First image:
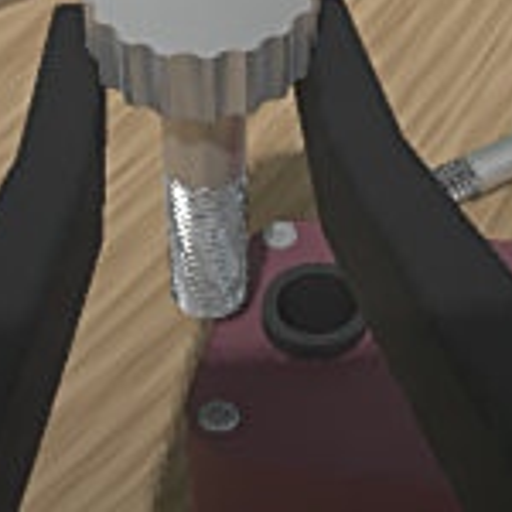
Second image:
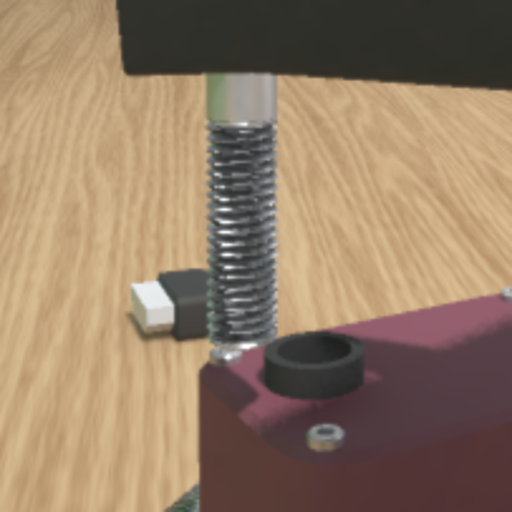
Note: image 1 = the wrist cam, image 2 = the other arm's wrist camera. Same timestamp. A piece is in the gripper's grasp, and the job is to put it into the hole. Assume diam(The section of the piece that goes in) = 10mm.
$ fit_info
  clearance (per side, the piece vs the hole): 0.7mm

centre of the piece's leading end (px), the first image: (208, 292)
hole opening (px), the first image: (317, 302)
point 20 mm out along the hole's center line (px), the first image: (324, 229)
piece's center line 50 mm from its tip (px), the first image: (202, 63)
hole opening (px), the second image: (314, 349)
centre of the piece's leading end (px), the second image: (242, 338)
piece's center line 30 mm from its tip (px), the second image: (242, 131)
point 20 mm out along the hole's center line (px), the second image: (315, 221)
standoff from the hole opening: 6.2 mm
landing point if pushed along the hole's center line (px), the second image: (243, 379)
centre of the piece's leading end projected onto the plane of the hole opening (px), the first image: (209, 312)
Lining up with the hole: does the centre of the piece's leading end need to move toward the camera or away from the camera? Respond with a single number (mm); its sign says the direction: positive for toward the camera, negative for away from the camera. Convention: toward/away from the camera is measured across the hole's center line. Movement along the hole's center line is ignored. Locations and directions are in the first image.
-1.9
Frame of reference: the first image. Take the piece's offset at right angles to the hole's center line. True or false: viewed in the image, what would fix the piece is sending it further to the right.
True
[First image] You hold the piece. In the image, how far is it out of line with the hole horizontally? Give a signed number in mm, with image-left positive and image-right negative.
+14.5 mm
